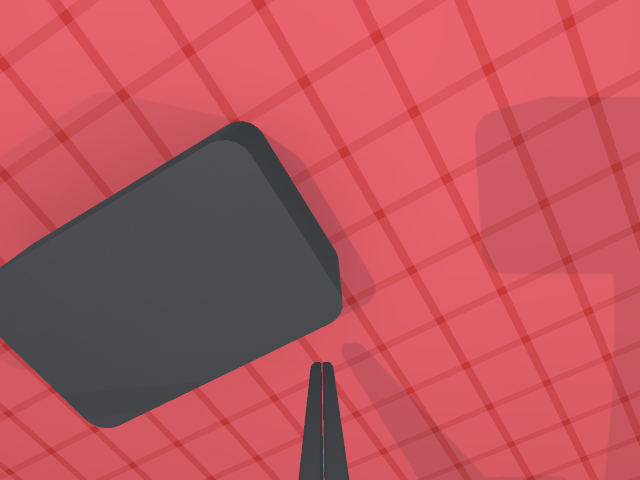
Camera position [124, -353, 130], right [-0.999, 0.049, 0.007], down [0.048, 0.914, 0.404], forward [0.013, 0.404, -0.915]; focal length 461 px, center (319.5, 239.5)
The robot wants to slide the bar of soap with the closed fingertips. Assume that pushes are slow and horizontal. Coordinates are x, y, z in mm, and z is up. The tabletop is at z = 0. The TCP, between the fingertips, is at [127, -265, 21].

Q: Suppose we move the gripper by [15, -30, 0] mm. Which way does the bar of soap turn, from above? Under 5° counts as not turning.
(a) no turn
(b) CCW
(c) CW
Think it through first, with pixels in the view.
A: The push goes from [321, 366] to [261, 279].
In the view, it goes mostly up.
The center of mass is at [171, 281]. Projected to the push's height, it's at [162, 296].
The push's line passes right of the center of mass.
Pushing up, right of the center of mass, turns it counterclockwise.
Answer: b

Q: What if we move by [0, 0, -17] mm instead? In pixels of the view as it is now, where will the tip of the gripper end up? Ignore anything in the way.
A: [321, 332]
